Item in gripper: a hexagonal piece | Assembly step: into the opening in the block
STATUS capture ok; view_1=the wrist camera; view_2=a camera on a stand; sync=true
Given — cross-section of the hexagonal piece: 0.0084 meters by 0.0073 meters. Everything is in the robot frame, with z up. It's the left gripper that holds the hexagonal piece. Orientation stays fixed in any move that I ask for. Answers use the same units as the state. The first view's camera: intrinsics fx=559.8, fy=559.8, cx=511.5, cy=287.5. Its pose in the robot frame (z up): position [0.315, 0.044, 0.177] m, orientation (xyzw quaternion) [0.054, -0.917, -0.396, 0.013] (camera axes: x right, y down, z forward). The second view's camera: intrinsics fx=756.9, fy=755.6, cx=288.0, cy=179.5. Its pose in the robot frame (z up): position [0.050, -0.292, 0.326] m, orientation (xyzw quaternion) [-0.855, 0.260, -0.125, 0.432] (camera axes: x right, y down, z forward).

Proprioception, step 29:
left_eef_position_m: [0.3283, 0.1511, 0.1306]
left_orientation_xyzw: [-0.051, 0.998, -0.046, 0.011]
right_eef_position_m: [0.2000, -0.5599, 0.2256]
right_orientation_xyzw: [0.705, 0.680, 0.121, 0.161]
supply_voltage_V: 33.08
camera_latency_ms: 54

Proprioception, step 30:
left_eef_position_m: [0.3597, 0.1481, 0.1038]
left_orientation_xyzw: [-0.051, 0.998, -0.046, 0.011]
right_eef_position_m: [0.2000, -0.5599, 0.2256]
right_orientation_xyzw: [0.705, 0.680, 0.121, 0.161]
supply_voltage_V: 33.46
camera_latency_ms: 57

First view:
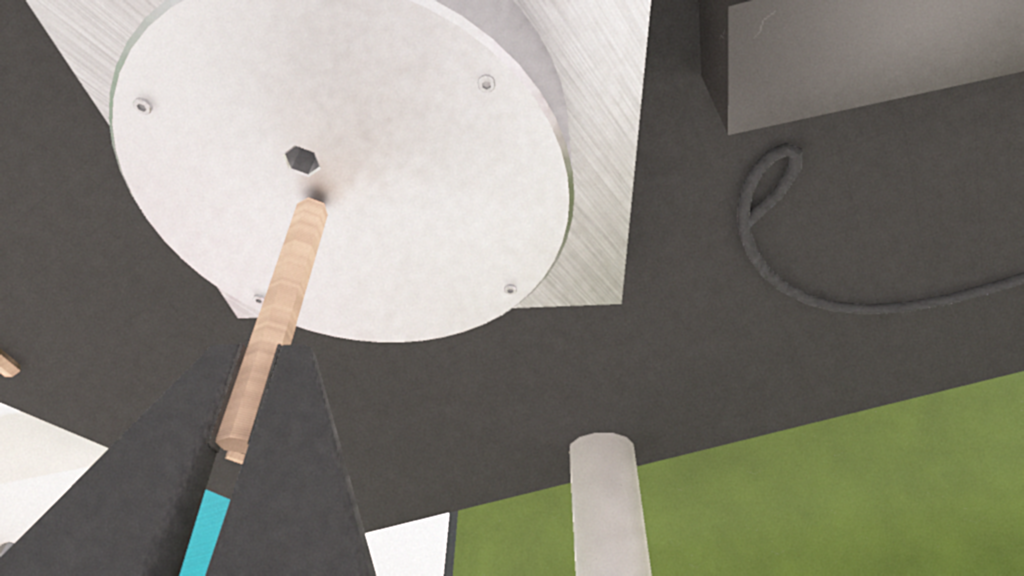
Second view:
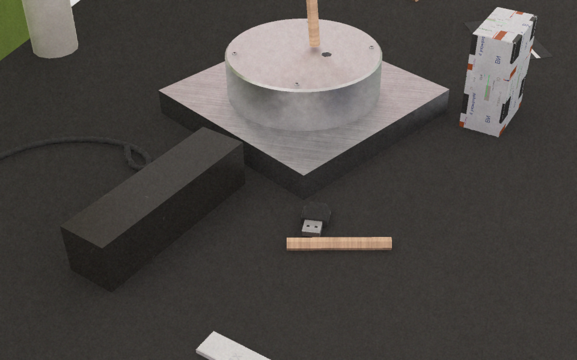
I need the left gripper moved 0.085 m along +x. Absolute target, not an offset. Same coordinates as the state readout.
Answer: [0.4447, 0.1481, 0.1038]
